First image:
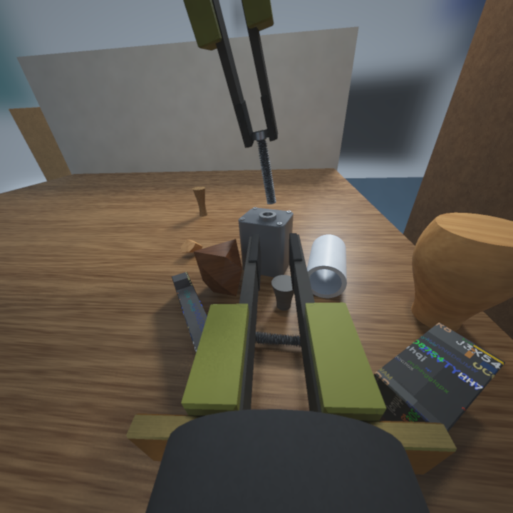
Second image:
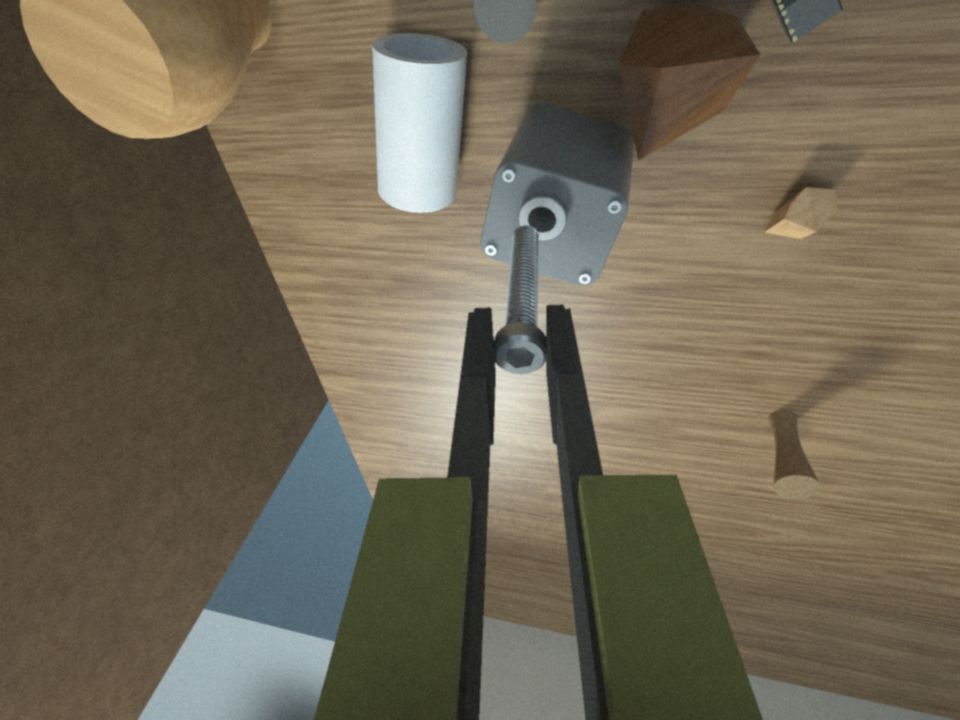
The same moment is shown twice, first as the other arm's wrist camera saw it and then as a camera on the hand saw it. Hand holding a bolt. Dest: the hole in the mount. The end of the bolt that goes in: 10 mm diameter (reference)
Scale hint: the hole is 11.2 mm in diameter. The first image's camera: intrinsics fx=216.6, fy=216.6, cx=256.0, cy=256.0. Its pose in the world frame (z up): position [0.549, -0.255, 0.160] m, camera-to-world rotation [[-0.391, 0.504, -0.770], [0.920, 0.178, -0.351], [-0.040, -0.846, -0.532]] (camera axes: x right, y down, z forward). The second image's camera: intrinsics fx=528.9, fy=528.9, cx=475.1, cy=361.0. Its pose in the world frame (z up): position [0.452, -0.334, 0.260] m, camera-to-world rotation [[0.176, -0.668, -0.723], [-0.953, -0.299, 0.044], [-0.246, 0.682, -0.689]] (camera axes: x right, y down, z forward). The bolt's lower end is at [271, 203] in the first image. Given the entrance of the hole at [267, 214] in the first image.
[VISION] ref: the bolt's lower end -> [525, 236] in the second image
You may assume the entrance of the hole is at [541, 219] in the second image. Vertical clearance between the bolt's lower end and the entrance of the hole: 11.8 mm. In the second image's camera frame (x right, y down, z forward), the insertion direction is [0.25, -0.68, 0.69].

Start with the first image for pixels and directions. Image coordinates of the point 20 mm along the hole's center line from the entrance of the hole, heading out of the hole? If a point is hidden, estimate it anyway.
[267, 195]

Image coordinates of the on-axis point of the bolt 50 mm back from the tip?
[263, 149]

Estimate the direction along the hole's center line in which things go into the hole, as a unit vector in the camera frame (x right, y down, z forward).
[0.04, 0.85, 0.53]

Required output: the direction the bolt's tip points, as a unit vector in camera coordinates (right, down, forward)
[0.19, 0.85, 0.50]

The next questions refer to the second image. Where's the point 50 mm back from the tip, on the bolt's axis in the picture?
[521, 322]

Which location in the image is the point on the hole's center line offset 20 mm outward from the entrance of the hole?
[533, 247]

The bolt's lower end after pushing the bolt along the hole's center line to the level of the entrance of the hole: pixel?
[531, 220]

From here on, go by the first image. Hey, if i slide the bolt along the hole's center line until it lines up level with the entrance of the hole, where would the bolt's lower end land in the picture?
[271, 214]

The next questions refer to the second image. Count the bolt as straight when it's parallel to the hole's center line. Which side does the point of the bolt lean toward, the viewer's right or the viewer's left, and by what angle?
The viewer's left, 9°

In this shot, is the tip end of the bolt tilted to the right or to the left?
It's tilted to the left.

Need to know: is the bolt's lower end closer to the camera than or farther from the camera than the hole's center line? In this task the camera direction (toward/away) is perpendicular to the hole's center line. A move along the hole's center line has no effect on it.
farther

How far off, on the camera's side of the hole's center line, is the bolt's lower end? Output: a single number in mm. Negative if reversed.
-1.6

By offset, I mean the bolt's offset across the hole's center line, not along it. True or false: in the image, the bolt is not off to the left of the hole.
False

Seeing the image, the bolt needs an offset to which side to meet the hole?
The right

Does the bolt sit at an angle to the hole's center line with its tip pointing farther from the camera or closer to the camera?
farther

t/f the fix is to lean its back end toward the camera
false
